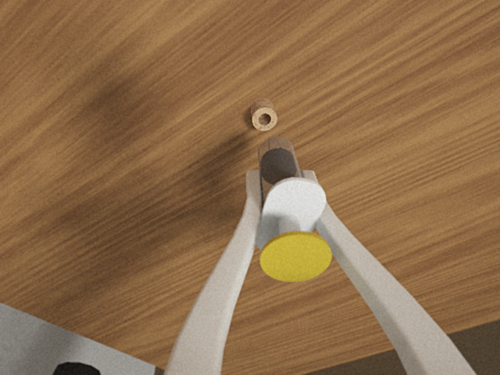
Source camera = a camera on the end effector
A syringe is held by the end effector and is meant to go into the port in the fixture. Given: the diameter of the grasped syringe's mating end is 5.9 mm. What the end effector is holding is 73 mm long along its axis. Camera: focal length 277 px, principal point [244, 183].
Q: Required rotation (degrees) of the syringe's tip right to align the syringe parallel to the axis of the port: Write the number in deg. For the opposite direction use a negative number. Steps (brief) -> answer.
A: Tip at [273, 140]
50 mm back along its center line: [285, 205]
If it were straight, that would be at [292, 210]
The difference has a component of 5.4 px left
At about 2.92 px/mm, that's 5.4 / 2.92 = 1.8 mm
Its tail end leans asin(1.8 / 50) = 2° that way, so its tip points right
Answer: -2
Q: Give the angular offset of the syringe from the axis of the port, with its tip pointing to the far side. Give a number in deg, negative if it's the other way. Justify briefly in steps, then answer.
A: Tip at [273, 140]
50 mm back along its center line: [285, 205]
If it were straight, that would be at [292, 210]
The difference has a component of 6.0 px to the near side
At about 2.09 px/mm, that's 6.0 / 2.09 = 2.9 mm
Its tail end leans asin(2.9 / 50) = 3° that way, so its tip points to the far side
Answer: 3
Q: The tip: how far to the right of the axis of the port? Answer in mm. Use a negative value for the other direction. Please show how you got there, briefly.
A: Tip at [273, 140], port at [264, 119]
Gap along the axis ≈ 19.5 mm
Pushed straight in, it lands at [268, 122]
Its miss has a component of 2.8 px right
Scale that way ≈ 1.86 px/mm
Offset = 2.8 / 1.86 = 1.5 mm
Answer: 1.5
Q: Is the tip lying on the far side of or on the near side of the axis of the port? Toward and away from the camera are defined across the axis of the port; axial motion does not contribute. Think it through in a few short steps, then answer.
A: Tip at [273, 140], port at [264, 119]
Gap along the axis ≈ 19.5 mm
Pushed straight in, it lands at [268, 122]
Its miss has a component of 4.3 px to the far side
Scale that way ≈ 1.68 px/mm
Offset = 4.3 / 1.68 = 2.6 mm
Answer: Far side
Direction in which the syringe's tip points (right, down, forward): [0.00, -0.58, 0.82]
